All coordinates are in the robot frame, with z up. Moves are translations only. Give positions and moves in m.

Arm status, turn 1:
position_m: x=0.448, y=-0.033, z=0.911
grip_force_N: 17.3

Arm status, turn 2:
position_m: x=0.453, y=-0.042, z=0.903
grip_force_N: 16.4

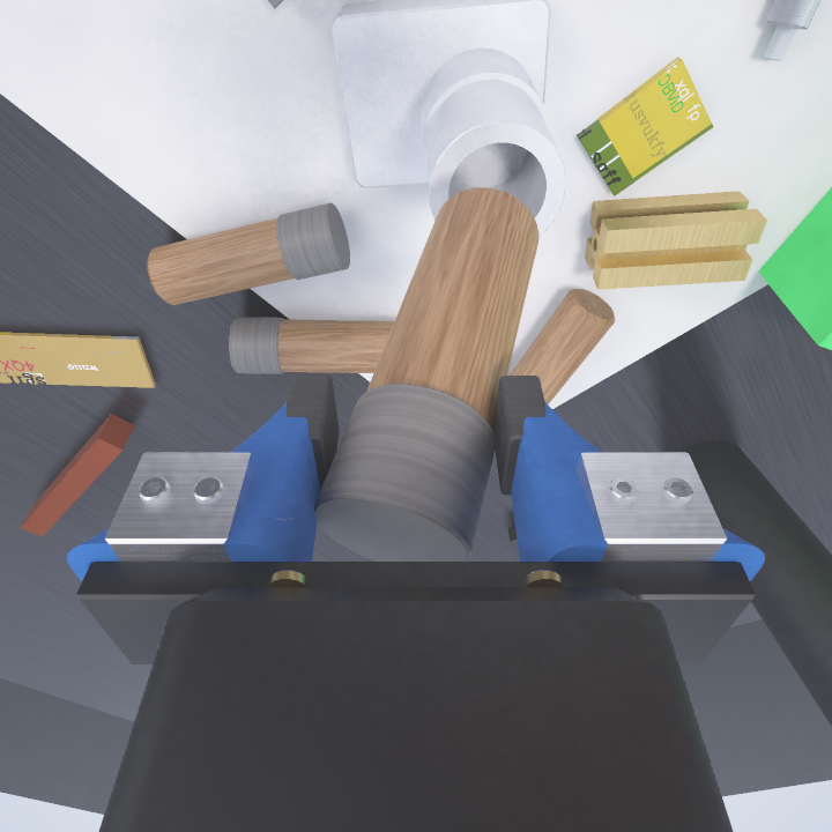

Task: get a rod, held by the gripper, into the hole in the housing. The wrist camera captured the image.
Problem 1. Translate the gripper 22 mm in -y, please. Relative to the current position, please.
x=0.000, y=-0.022, z=0.000
